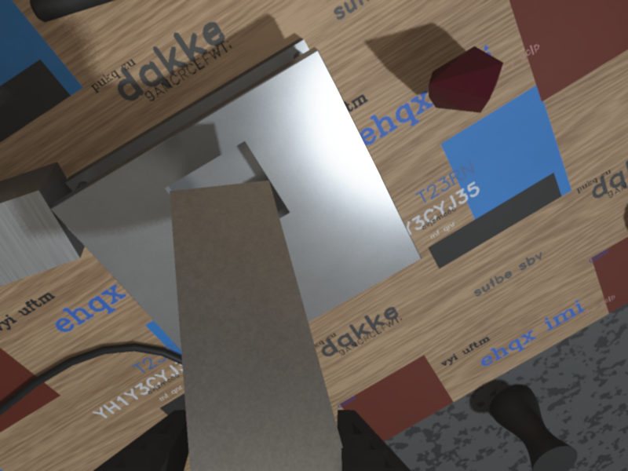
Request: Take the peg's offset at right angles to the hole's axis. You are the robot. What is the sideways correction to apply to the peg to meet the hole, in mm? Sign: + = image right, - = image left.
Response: +3 mm

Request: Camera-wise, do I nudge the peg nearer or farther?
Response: farther

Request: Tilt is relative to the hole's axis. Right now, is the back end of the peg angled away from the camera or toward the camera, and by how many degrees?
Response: Away from the camera, 18 degrees

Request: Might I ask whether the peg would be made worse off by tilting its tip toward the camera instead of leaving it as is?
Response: Yes

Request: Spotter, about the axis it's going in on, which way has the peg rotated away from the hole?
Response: Clockwise

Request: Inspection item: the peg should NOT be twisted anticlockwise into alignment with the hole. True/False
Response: False
